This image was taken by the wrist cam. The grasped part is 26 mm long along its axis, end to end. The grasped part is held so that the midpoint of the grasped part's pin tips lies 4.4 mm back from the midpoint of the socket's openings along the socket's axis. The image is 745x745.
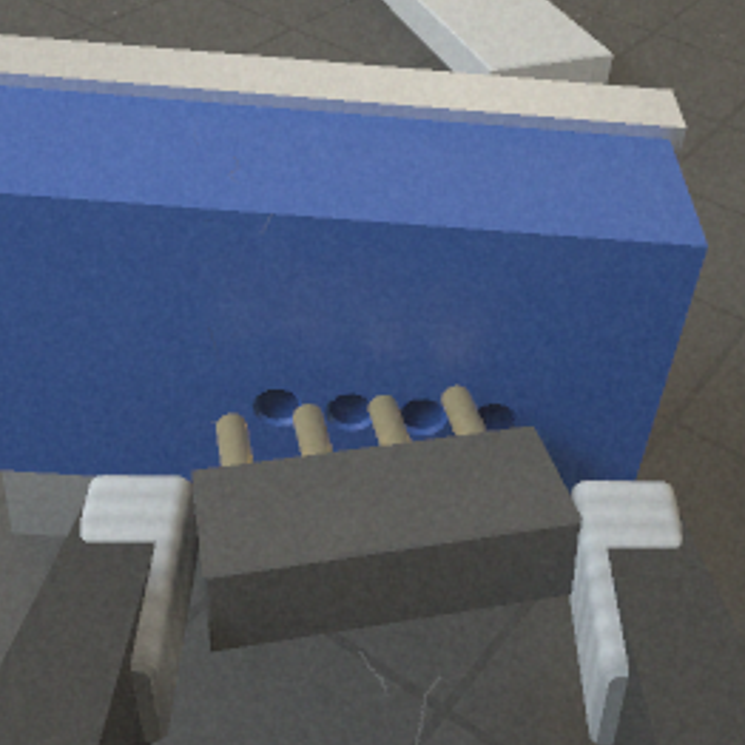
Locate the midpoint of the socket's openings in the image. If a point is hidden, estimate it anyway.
[386, 415]
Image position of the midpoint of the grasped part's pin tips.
[345, 411]
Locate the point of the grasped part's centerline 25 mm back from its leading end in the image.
[395, 576]
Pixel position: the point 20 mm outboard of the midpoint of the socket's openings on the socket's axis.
[385, 557]
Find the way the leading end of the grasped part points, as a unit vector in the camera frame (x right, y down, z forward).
[-0.21, -0.49, 0.85]
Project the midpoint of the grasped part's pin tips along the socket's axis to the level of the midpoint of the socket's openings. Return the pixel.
[346, 383]
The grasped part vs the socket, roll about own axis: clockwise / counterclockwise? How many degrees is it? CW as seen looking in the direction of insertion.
counterclockwise, 4.3°
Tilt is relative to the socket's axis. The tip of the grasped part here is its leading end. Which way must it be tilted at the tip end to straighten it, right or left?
right
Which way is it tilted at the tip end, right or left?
left
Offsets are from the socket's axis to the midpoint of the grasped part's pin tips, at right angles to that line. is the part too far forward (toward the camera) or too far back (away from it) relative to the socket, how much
too far forward, 4.5 mm
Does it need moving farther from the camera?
Yes.
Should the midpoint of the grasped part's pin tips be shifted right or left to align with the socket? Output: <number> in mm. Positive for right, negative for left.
4.4
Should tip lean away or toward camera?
toward
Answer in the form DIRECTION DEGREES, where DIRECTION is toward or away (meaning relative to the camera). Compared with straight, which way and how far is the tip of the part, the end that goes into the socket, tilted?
away 8.1
